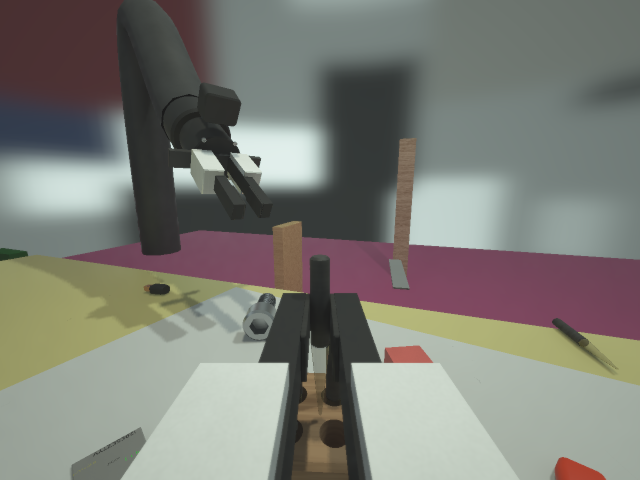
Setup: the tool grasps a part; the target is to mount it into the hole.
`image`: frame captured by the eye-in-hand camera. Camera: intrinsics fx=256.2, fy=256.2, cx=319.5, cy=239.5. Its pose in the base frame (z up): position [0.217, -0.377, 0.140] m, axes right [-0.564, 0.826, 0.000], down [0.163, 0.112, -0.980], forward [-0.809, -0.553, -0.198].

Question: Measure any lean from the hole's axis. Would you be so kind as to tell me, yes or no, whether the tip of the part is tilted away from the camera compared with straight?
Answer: No

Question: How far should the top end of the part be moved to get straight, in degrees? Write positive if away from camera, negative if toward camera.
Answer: -3.2°

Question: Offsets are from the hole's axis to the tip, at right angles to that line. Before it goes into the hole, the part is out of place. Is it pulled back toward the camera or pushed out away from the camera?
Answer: Pushed out

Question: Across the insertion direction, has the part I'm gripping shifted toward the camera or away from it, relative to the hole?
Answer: It has shifted away from the camera.

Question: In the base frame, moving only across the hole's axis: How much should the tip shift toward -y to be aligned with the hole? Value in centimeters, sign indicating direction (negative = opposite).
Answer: -0.85

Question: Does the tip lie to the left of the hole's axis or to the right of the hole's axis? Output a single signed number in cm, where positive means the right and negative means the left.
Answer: -0.64

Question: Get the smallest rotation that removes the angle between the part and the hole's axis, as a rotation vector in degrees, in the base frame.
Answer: [-2, 3, 0]

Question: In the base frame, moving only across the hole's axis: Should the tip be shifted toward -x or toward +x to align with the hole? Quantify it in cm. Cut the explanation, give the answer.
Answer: 0.14 cm +x
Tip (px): [320, 413]
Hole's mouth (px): [334, 432]
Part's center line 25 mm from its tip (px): [320, 363]
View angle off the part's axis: 47.7°
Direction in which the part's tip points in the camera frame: [0.00, 0.99, 0.14]
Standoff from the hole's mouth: 0.37 cm
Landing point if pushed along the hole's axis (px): [320, 420]
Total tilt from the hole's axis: 3.2°
